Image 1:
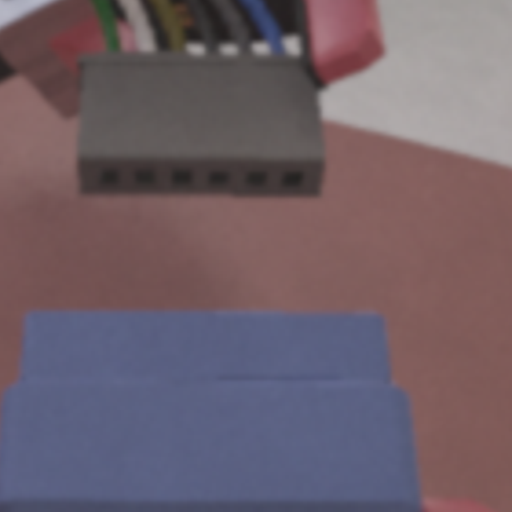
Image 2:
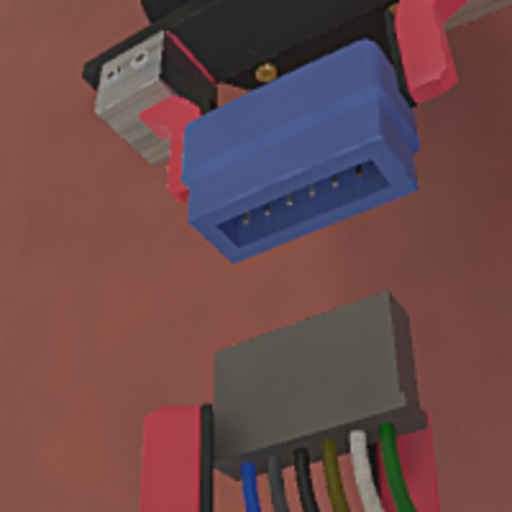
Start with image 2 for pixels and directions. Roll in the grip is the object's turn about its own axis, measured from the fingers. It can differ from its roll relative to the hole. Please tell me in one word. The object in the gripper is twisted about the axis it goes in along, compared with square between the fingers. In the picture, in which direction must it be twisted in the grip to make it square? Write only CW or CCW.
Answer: CW
